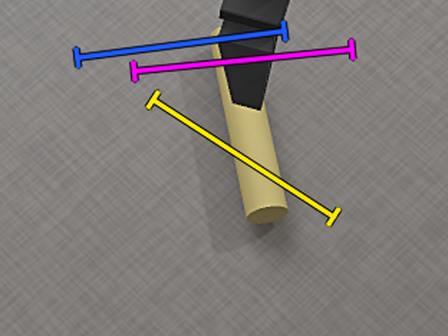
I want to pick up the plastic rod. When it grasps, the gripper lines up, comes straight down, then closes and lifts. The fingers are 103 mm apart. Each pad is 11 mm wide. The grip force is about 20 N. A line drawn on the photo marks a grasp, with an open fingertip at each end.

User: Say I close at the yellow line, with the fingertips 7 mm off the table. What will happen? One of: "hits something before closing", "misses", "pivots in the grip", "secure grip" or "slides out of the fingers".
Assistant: secure grip
